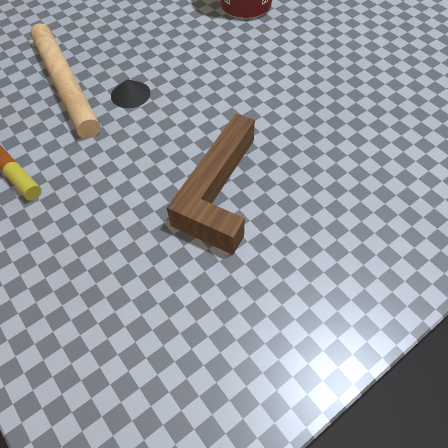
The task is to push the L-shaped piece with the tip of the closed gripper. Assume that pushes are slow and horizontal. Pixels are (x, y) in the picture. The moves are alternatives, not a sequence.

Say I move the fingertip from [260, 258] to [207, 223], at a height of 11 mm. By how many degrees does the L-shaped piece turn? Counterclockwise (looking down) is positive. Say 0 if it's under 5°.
-24

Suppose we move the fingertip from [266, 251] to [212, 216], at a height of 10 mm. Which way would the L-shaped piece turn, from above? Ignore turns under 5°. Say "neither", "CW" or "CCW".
CW

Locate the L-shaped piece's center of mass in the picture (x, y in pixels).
[214, 184]

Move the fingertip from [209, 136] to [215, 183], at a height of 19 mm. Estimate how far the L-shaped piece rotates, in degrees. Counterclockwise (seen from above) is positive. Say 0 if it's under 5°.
-20

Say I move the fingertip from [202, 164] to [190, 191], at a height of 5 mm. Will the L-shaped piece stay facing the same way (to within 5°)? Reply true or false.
true

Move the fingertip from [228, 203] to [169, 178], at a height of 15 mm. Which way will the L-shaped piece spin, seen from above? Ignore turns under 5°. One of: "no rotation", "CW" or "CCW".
CW

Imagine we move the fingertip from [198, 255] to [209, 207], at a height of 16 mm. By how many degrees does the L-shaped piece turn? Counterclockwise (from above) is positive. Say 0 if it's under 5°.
0

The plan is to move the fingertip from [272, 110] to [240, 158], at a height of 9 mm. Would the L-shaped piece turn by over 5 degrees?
No.

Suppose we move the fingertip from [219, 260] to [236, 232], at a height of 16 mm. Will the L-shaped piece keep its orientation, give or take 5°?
No

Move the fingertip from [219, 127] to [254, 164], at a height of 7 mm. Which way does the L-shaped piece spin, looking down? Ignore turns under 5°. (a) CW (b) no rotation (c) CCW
a

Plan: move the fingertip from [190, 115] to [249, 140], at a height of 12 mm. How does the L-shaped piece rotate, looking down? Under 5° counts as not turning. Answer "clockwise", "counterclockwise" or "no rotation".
clockwise

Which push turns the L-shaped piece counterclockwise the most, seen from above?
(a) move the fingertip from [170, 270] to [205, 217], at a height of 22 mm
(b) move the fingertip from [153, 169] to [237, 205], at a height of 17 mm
(b)
